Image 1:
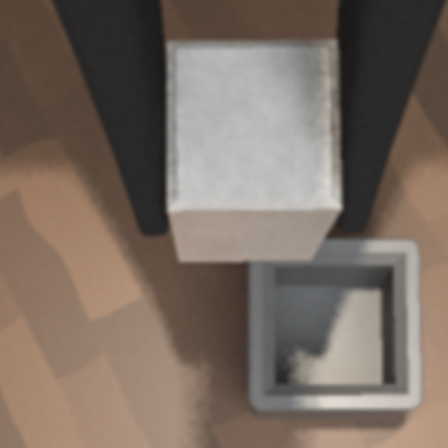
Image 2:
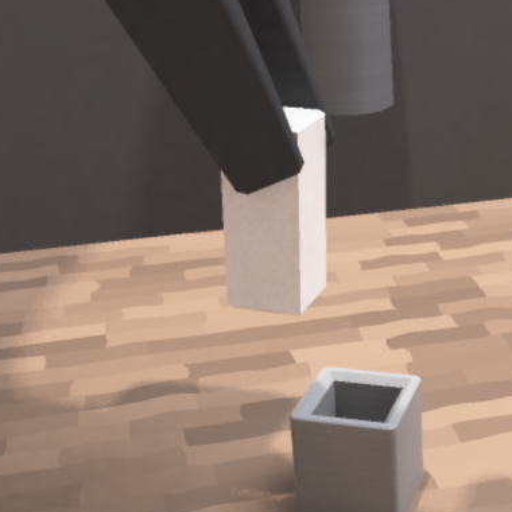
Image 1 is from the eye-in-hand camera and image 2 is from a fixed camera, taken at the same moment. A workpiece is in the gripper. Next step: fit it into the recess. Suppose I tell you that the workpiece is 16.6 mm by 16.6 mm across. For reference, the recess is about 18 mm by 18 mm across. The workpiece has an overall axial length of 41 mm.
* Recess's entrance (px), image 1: (335, 323)
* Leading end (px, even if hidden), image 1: (244, 197)
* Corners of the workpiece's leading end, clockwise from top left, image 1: (186, 141), (300, 140), (302, 253), (187, 254)
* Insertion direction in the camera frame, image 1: [0.03, 0.15, 0.99]
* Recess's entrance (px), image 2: (357, 395)
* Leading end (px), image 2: (277, 299)
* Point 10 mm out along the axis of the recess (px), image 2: (355, 358)
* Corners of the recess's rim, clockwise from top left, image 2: (333, 374), (403, 381), (382, 418), (308, 410)
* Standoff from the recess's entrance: 30.2 mm
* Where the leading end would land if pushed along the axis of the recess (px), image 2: (288, 417)
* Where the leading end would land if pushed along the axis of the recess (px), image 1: (246, 241)

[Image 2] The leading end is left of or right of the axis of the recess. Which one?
Left

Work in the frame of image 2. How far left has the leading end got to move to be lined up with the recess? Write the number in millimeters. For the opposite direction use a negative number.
-16.5

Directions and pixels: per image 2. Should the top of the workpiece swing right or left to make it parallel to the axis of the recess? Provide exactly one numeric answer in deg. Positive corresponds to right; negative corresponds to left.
-3.1

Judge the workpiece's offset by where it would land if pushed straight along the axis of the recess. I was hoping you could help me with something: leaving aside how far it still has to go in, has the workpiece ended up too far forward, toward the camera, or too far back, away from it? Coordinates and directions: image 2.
forward

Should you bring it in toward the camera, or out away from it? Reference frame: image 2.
Out away from it

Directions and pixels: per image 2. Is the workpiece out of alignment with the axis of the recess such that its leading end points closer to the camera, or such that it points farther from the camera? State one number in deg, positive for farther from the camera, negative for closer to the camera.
-0.8
